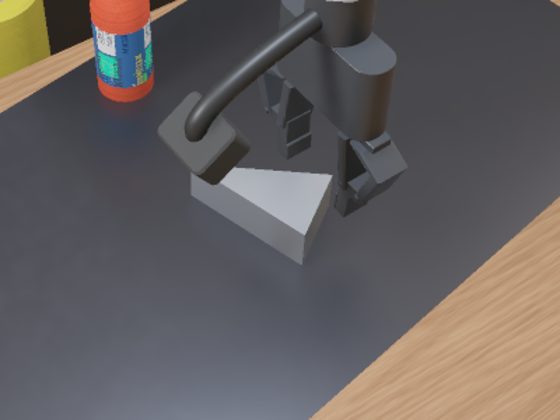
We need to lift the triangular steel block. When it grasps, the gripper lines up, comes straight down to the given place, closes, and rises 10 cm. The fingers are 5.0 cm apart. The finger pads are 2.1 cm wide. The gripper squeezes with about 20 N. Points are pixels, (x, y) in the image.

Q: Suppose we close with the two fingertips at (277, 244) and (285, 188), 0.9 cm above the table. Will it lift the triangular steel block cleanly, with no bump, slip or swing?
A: No.
